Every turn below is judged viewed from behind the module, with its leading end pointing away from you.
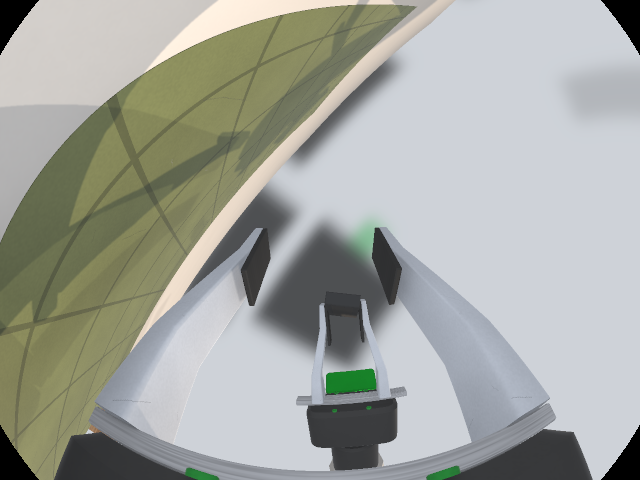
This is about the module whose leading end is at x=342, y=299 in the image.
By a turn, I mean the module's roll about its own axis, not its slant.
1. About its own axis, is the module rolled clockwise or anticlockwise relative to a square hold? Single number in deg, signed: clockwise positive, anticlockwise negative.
-12
